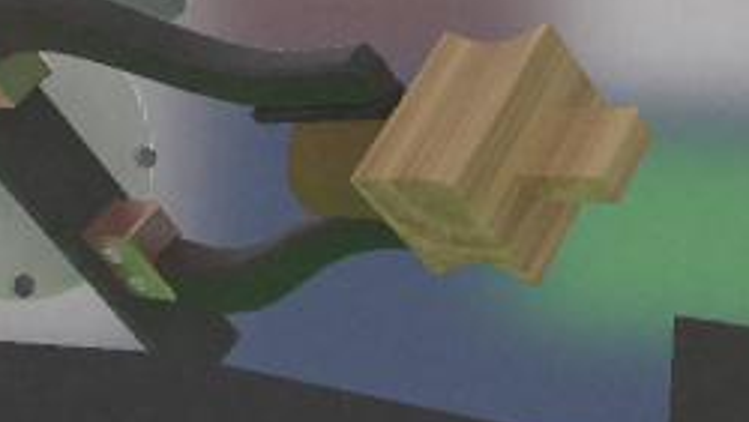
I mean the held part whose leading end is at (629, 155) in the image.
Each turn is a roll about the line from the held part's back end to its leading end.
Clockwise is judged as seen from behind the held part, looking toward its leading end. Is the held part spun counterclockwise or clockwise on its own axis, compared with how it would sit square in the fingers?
Clockwise
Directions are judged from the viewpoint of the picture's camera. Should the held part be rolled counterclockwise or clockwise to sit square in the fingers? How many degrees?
7.9° clockwise
